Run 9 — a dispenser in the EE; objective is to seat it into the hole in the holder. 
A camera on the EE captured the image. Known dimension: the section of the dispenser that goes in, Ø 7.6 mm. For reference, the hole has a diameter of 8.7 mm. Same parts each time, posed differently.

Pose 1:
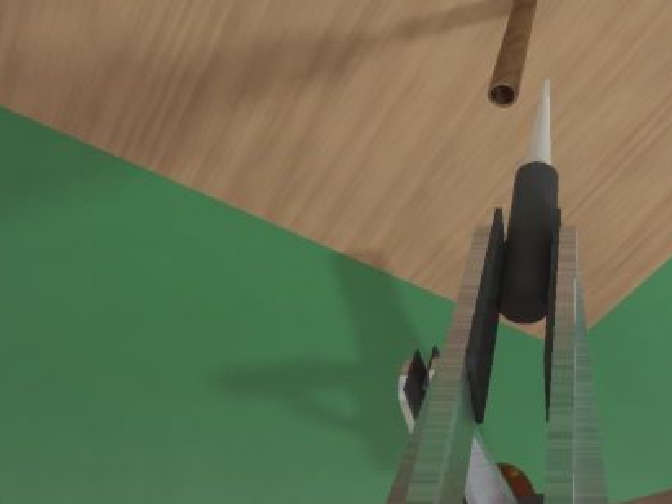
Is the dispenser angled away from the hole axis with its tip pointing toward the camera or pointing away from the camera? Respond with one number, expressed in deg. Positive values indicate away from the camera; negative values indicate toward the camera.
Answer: -3
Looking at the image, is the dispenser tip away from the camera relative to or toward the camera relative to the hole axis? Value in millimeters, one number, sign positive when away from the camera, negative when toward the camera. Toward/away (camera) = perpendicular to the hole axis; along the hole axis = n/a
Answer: -9
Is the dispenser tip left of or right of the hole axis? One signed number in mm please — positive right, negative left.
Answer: 15
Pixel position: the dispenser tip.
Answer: (546, 80)
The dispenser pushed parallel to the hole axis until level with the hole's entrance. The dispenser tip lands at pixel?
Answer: (546, 80)
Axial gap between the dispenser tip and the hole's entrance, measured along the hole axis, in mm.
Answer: 0 mm

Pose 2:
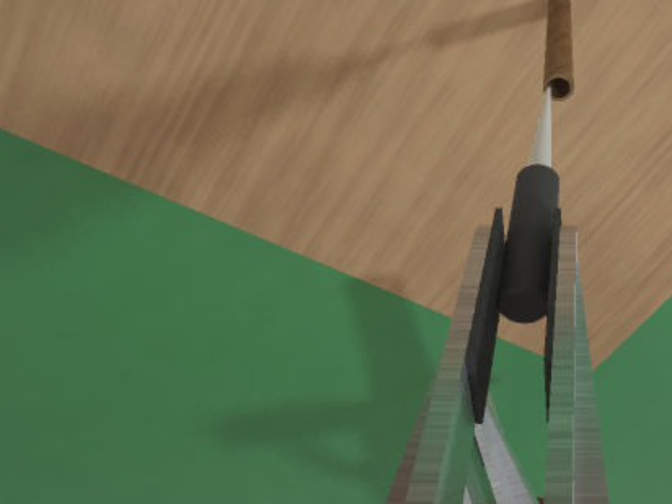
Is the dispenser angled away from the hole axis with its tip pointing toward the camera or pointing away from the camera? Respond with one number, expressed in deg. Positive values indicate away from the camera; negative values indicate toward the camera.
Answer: -4
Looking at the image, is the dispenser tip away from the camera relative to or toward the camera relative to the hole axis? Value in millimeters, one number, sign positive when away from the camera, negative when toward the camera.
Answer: 0
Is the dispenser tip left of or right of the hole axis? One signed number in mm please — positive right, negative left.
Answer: -4
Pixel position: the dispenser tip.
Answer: (548, 88)
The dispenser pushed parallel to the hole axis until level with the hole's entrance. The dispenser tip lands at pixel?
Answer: (548, 88)
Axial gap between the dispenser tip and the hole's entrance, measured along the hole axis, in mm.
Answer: 0 mm

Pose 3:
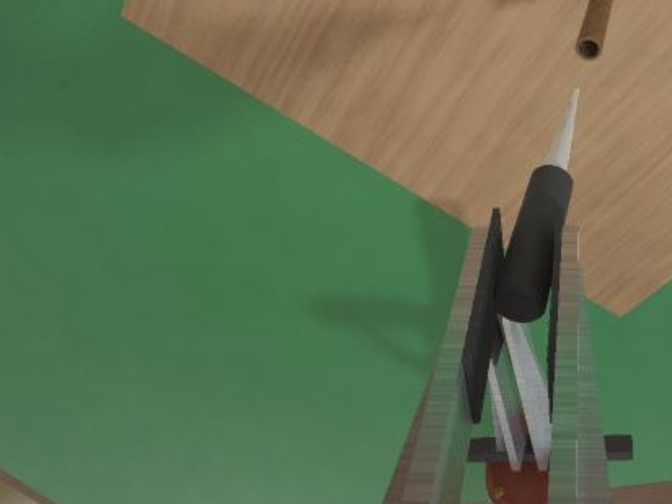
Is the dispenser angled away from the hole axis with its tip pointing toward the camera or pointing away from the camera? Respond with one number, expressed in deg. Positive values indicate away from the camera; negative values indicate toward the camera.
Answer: 0
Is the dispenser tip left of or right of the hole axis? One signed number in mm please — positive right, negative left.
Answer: 0
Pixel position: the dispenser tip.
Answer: (576, 90)
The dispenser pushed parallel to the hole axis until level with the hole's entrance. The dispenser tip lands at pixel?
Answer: (587, 48)
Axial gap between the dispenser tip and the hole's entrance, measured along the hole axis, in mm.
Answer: 30 mm

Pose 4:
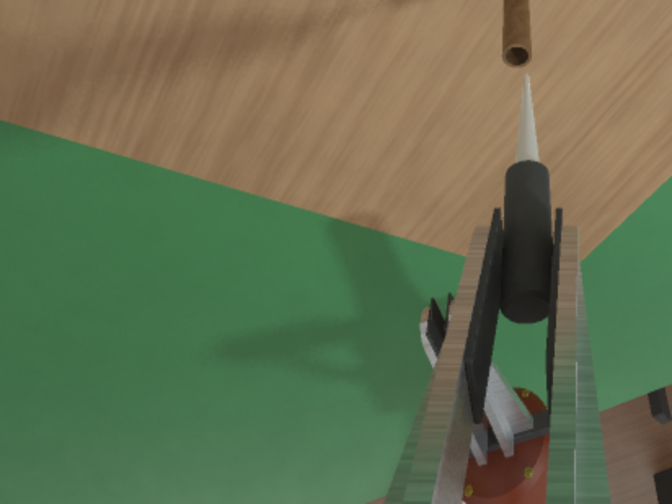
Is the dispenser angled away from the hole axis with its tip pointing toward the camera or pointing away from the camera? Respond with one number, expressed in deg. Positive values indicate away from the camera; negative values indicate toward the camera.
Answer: 0
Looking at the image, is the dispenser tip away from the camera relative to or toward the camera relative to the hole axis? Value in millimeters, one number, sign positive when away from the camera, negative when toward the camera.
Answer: -1
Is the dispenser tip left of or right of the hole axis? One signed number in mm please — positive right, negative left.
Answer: 3
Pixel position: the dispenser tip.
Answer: (526, 75)
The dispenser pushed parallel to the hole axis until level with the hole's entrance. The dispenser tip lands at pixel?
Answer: (525, 53)
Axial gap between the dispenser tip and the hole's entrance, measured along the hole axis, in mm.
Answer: 14 mm

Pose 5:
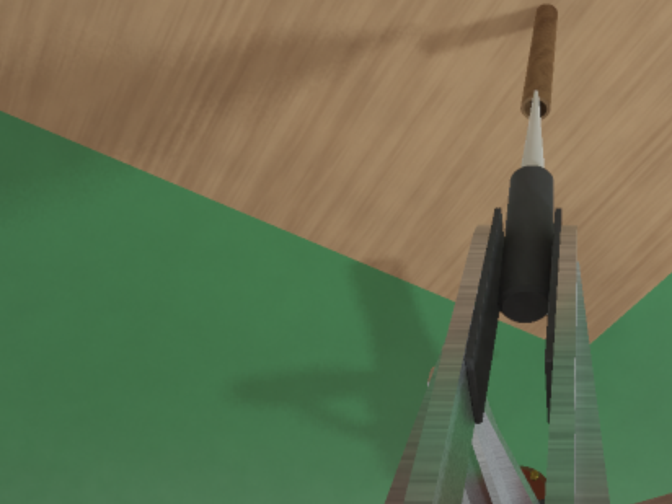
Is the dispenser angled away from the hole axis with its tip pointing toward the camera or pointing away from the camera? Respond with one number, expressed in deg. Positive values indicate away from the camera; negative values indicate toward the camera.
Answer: 1
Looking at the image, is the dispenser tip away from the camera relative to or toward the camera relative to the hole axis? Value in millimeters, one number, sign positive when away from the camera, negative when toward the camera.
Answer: -11
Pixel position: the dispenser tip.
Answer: (536, 91)
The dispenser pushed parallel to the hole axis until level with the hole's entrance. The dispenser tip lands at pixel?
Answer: (537, 84)
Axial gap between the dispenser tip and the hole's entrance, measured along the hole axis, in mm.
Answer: 5 mm
